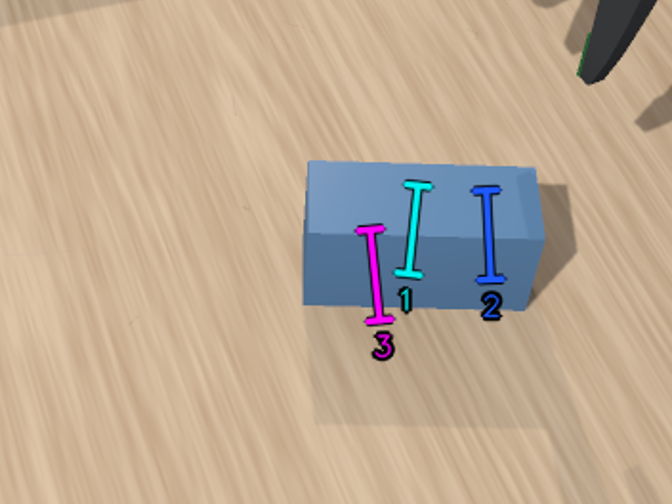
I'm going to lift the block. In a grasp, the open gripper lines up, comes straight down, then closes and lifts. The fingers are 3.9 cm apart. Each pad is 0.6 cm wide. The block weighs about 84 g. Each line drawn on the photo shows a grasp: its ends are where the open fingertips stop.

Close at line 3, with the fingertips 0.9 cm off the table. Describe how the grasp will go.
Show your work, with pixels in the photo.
Open fingertips: (370, 229) and (379, 320)
Way in: a finger hits the block at (369, 171).
Answer: A finger hits the block on the way in.
